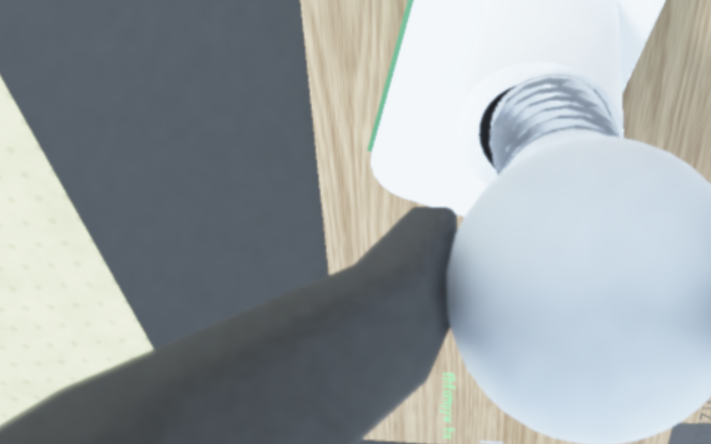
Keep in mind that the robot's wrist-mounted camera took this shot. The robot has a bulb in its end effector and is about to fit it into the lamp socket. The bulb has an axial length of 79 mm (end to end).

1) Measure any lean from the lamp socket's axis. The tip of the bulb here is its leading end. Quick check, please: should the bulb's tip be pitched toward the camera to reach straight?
Yes

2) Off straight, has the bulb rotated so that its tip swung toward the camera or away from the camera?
Away from the camera

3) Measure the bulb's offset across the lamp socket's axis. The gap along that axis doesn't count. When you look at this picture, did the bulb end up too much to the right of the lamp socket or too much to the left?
right

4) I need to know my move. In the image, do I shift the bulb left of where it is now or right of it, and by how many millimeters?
Left of it, 2.0 mm

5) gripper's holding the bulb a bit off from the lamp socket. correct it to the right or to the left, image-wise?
to the left

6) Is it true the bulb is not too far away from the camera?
Yes

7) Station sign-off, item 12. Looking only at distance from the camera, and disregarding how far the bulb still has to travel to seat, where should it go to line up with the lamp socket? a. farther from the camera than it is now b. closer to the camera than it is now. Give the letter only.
a

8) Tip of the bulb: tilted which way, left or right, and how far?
10.0° to the left
